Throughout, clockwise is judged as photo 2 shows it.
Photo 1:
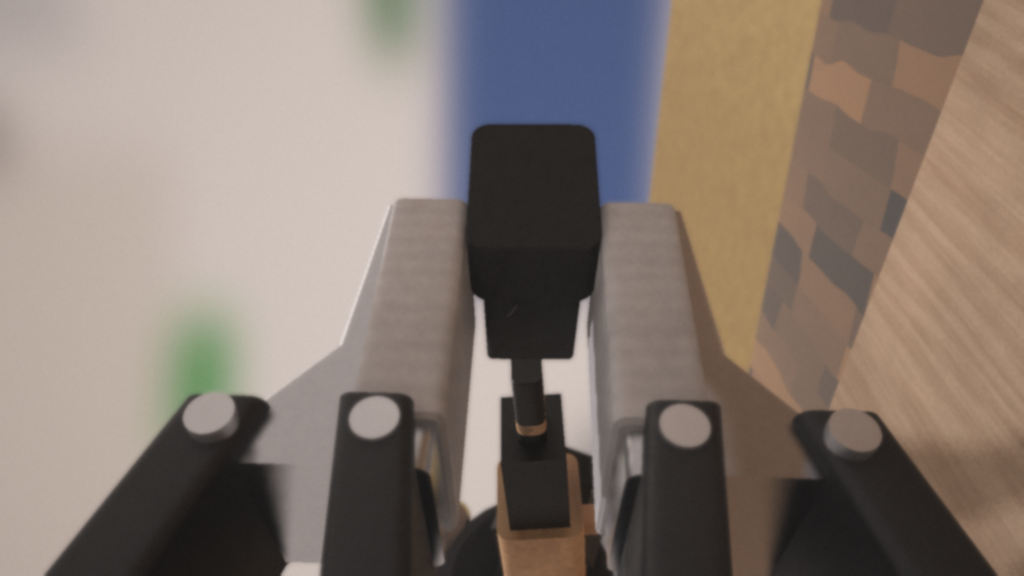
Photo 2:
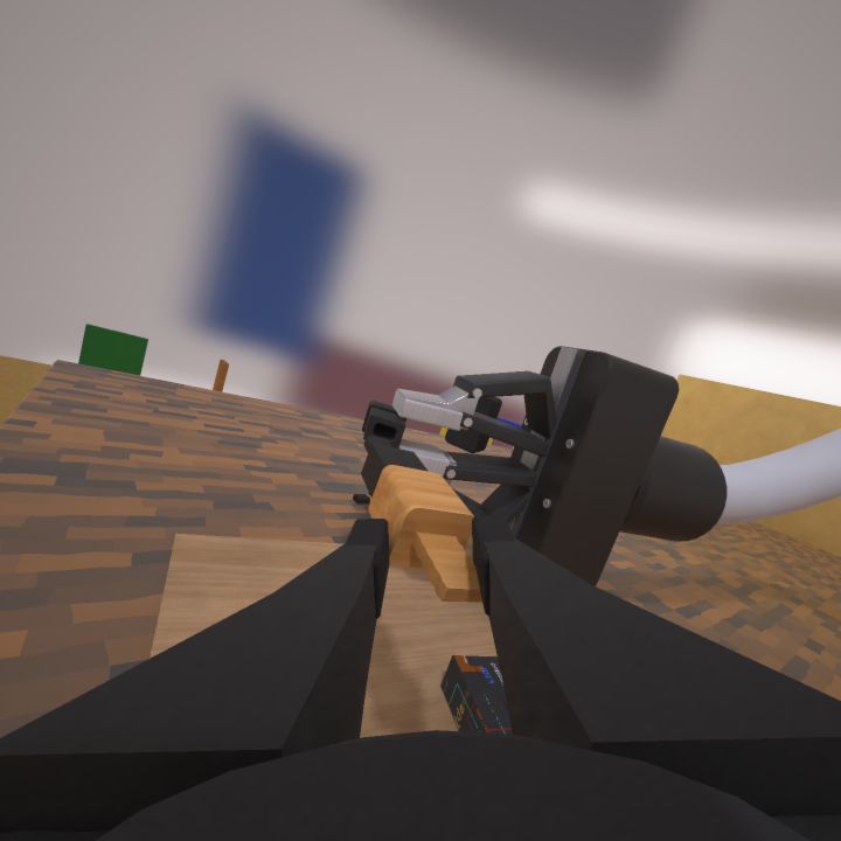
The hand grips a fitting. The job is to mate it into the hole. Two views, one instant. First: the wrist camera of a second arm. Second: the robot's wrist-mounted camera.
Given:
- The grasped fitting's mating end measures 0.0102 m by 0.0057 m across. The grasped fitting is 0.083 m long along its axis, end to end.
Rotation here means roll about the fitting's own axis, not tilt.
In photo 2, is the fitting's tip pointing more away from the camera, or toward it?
Away
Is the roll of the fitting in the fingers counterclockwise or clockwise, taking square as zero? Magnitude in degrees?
Clockwise, 24°
